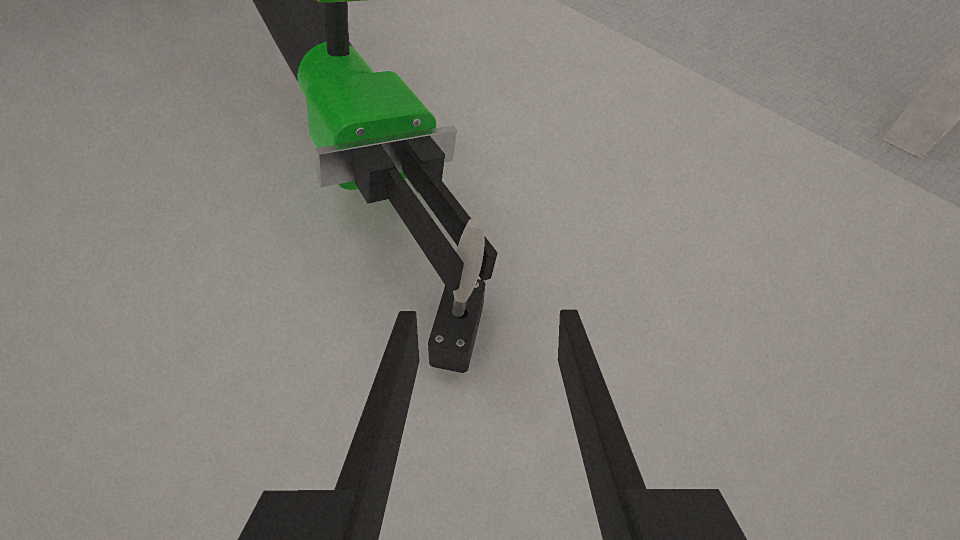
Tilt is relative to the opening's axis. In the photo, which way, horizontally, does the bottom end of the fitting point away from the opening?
Left
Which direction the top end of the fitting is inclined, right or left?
It is inclined to the right.
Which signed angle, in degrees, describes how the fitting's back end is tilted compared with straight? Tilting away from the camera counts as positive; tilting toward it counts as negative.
+4°
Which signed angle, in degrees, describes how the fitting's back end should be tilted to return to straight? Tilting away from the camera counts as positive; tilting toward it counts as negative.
-4°
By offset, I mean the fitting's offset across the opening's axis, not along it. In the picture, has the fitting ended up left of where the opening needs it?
Yes
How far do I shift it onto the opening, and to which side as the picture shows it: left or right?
2.1 mm to the right
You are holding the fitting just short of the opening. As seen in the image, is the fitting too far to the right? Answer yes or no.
No
